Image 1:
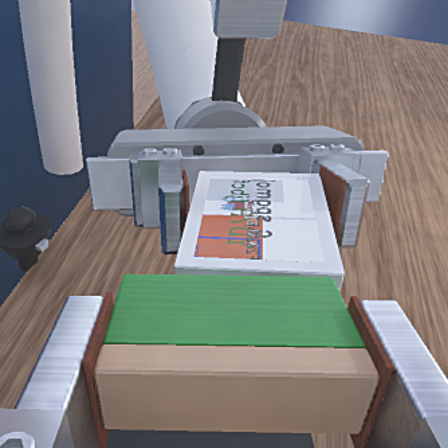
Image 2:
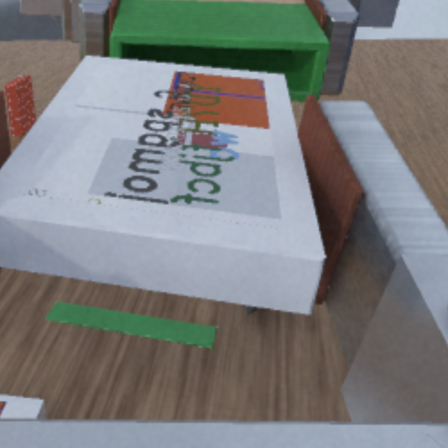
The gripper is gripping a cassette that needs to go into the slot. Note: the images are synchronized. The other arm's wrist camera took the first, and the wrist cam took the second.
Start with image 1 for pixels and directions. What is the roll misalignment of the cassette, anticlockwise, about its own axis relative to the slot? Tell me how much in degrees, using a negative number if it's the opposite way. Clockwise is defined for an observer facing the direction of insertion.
-1
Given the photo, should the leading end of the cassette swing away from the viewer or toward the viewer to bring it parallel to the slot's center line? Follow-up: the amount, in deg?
4° toward
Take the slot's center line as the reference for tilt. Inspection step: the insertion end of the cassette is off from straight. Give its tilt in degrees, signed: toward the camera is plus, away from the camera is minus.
-4°
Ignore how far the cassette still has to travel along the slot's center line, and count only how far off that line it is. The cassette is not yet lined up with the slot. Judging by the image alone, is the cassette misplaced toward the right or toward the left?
Toward the right
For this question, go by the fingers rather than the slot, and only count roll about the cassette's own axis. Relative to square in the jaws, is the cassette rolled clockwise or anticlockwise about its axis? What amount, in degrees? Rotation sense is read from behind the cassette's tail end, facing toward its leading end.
1° clockwise
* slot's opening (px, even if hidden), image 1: (226, 302)
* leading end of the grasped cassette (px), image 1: (256, 284)
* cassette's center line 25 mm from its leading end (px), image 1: (257, 236)
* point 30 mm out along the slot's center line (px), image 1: (222, 248)
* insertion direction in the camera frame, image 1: [-0.02, 0.59, -0.80]
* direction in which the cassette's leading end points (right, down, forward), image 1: [-0.11, 0.66, -0.74]
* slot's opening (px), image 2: (216, 69)
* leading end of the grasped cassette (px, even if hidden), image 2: (181, 83)
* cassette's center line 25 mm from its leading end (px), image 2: (169, 130)
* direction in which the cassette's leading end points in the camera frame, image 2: [0.18, -0.42, 0.89]
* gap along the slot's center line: 8.8 mm
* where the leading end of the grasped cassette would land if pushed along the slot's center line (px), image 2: (180, 67)
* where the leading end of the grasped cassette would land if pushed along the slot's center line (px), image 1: (260, 302)
